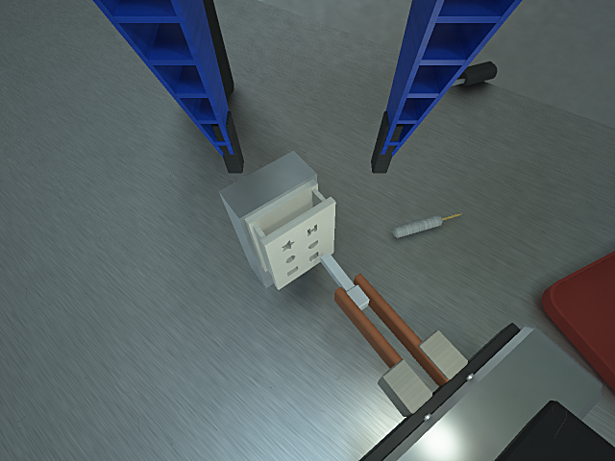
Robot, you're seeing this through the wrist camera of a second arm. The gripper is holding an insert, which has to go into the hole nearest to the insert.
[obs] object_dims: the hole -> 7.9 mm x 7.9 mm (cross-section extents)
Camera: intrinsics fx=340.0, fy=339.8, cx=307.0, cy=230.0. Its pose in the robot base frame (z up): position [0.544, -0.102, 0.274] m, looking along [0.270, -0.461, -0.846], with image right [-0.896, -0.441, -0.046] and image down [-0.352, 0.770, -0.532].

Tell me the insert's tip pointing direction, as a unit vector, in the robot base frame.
[0.86, -0.51, 0.00]
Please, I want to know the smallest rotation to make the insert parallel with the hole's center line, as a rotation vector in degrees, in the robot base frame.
[0, 0, 3]
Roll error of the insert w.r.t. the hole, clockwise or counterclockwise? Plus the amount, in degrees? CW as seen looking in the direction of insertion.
Hard to tell from this view: somewhere between 31 degrees clockwise and 17 degrees counterclockwise. I'd look again from closer, or from another side.
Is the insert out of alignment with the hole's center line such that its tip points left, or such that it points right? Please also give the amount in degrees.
3 degrees right
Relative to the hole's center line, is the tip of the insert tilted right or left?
Right
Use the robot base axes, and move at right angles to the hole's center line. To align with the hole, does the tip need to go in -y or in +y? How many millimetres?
5.1 mm +y
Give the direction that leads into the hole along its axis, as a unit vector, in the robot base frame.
[0.88, -0.47, 0.00]
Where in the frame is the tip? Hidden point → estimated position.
(324, 257)
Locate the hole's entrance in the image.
(314, 257)
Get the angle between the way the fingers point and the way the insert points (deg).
3
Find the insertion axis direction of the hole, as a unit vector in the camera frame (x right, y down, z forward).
[-0.58, -0.67, 0.45]
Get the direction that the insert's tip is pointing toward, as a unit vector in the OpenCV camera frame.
[-0.54, -0.70, 0.47]
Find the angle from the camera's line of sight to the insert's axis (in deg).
68
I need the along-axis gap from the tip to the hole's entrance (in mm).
5.1
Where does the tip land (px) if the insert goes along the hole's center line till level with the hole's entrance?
(320, 252)
